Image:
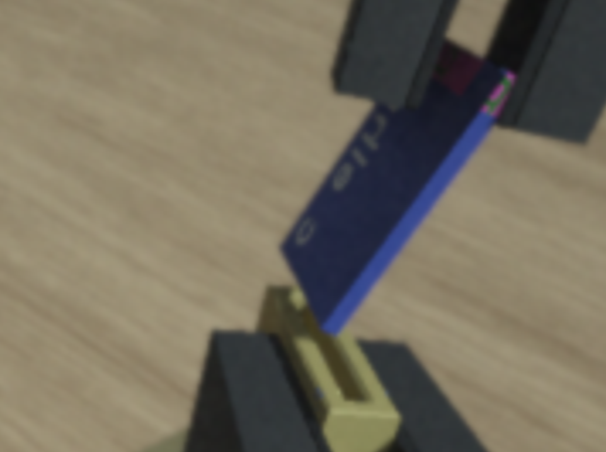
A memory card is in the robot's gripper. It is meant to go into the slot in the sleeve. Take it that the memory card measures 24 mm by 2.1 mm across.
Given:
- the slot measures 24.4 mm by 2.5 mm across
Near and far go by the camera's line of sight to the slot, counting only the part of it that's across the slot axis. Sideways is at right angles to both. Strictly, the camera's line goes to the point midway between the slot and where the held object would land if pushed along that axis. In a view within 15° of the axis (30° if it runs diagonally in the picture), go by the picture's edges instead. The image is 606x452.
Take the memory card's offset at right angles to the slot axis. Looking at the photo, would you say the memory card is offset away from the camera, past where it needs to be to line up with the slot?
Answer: Yes
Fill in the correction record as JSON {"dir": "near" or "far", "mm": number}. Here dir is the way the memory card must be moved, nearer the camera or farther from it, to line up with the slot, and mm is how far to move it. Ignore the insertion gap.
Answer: {"dir": "near", "mm": 8.7}
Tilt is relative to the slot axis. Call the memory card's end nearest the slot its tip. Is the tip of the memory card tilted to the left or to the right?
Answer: The tip is tilted to the left.
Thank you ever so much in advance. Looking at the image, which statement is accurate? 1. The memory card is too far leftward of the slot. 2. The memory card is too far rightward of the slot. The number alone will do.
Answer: 1
